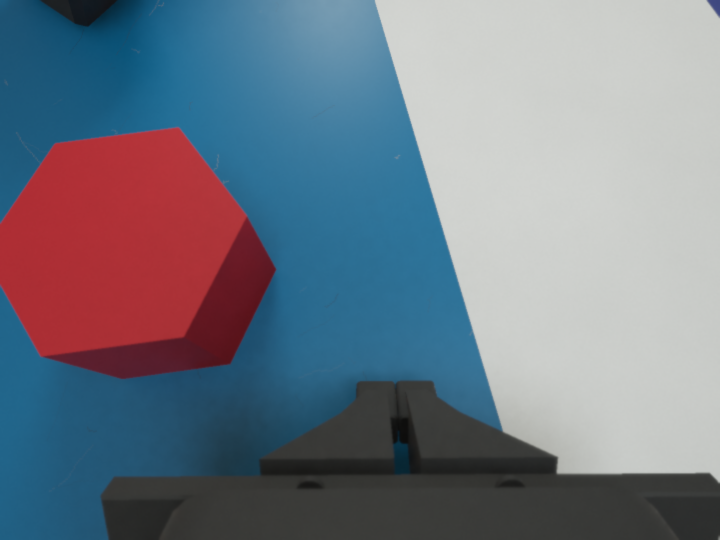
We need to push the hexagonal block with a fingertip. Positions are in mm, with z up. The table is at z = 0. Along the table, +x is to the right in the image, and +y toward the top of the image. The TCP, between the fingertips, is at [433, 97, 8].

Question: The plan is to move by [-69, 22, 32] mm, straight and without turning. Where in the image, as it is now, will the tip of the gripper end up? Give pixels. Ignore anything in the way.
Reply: [106, 284]

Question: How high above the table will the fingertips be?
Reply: 40 mm

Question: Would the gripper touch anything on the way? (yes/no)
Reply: yes
